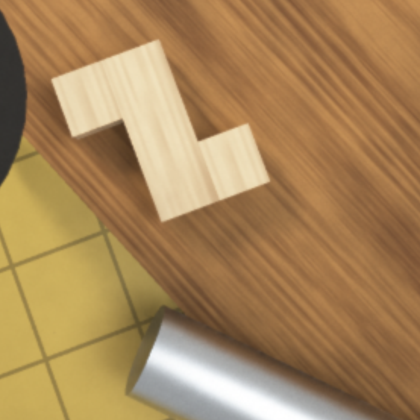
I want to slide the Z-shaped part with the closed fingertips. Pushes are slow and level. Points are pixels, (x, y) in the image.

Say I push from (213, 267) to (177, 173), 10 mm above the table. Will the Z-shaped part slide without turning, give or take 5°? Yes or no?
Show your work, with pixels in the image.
In the image, it goes mostly up.
The center of mass is at (159, 131).
The push's line passes through the center of mass.
Pushing up, through the center of mass, slides it with almost no turn.
Answer: Yes
